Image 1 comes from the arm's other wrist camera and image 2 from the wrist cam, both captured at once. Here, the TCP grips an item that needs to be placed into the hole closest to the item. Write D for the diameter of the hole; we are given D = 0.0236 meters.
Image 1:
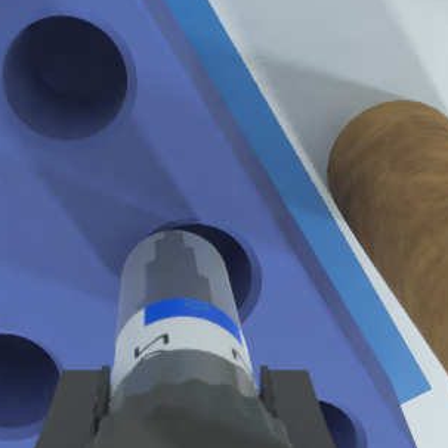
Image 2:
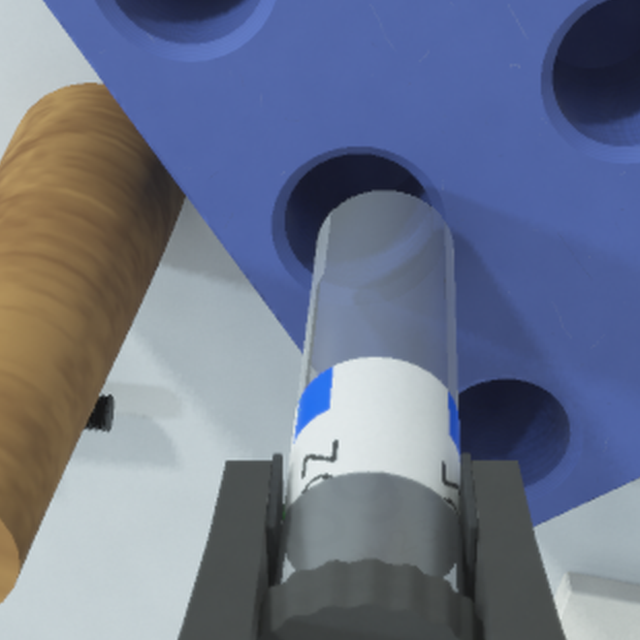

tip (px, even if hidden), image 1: (174, 280)
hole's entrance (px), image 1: (194, 281)
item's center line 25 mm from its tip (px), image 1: (177, 322)
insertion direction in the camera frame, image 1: [0.00, -0.41, 0.91]
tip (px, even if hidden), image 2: (385, 247)
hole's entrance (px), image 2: (359, 228)
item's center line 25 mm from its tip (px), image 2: (380, 341)
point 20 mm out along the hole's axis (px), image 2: (357, 288)
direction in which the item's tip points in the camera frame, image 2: [0.03, -0.60, 0.80]
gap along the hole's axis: 3 mm
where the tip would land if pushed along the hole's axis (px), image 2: (385, 238)
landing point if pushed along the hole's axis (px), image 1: (174, 274)
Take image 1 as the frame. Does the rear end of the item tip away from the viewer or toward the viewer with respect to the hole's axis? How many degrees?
5.9° toward
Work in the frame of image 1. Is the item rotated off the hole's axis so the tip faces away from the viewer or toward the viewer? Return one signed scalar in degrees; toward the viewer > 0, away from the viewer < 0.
-5.9
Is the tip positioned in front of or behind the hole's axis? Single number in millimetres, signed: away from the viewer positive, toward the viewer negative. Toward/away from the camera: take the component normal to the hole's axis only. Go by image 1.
-2
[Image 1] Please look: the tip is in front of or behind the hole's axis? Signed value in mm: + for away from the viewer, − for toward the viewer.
-2
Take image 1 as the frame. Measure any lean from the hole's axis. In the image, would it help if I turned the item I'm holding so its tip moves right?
Yes
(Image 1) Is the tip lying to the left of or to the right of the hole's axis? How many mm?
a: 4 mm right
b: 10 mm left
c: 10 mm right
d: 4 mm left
d
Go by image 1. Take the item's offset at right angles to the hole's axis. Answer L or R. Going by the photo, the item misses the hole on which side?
L
